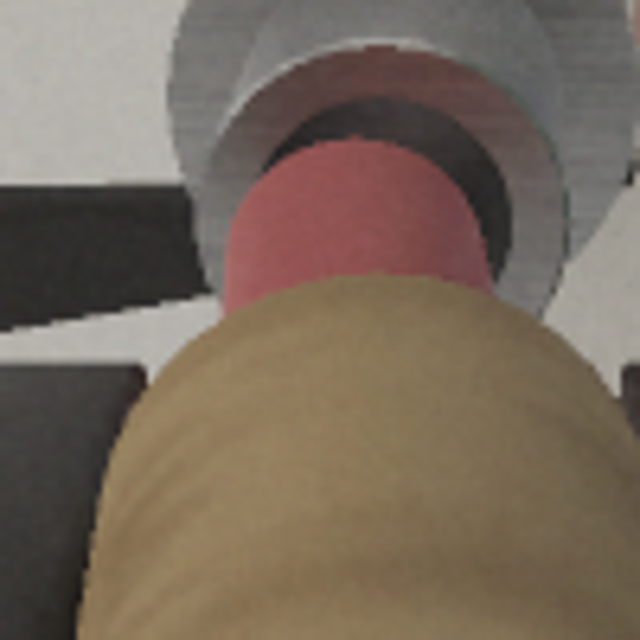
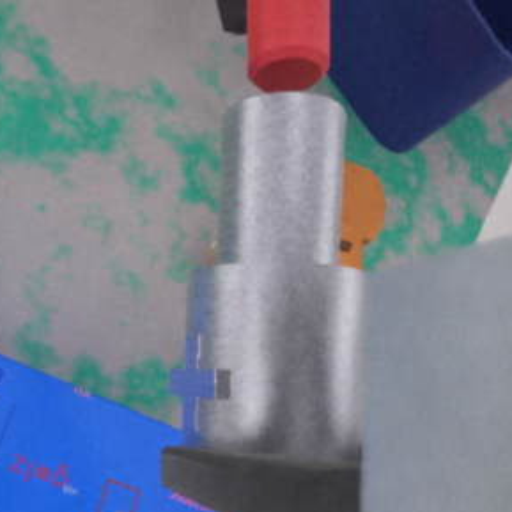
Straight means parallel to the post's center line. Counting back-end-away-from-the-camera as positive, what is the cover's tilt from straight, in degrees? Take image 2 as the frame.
4 degrees

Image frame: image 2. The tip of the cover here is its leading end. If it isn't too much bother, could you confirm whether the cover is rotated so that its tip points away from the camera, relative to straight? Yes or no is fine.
No

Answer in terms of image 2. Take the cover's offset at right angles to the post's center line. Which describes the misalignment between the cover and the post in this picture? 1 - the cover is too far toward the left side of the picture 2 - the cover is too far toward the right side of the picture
1

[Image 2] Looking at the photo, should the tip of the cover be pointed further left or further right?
It should be pointed further left.

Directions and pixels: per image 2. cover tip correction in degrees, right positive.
-3

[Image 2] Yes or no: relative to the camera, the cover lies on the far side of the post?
Yes

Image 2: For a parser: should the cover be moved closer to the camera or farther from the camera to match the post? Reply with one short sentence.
It should be moved closer to the camera.
